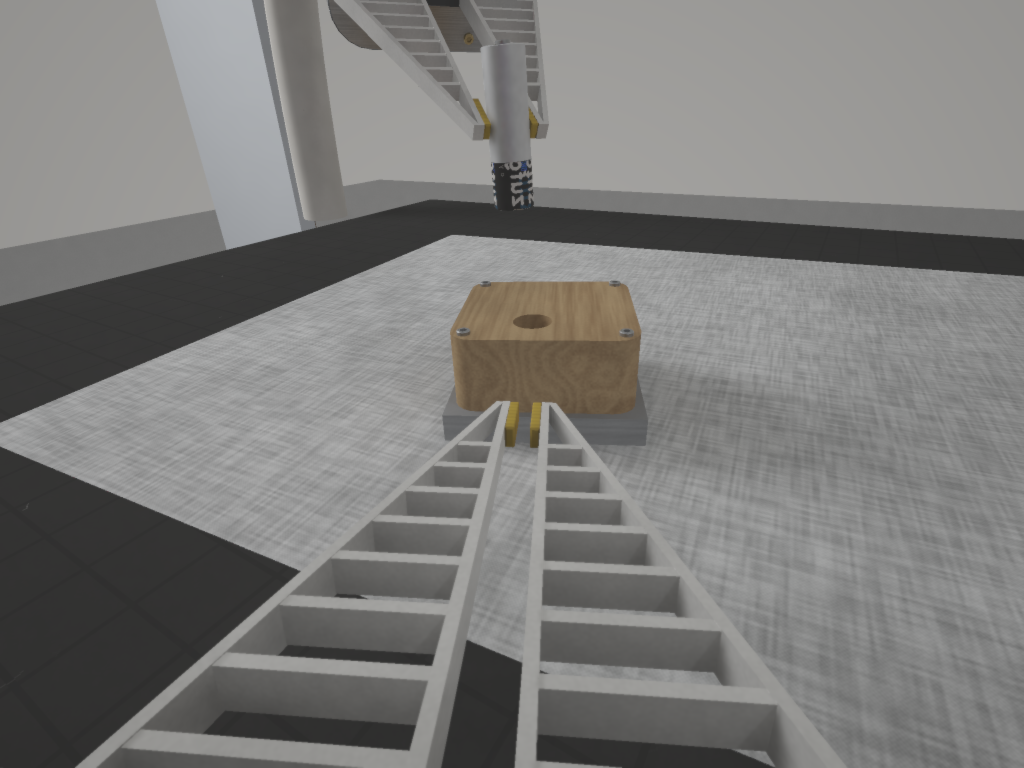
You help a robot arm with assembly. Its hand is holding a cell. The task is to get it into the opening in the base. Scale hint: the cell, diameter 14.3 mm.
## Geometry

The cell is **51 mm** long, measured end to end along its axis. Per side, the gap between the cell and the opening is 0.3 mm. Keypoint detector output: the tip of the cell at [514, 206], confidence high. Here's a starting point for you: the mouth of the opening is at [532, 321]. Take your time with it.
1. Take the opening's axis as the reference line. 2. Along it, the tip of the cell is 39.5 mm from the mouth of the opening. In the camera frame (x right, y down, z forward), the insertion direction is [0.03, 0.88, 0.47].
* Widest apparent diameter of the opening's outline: 39 px
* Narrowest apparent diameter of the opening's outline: 14 px
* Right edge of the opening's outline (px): [552, 320]
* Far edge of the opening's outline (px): [532, 314]
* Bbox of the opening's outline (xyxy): [512, 314, 552, 328]
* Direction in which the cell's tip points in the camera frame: [0.08, 0.87, 0.48]
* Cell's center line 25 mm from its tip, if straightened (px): [512, 131]
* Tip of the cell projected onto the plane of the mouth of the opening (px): [517, 309]
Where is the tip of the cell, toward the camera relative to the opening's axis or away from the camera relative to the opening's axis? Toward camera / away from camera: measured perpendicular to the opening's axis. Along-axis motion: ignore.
Away
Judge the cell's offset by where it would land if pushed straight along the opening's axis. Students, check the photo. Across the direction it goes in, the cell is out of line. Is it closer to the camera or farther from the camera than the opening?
Farther
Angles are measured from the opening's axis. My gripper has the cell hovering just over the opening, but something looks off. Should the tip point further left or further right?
Further left.
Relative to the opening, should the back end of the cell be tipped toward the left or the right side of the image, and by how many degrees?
Toward the right side, 2 degrees
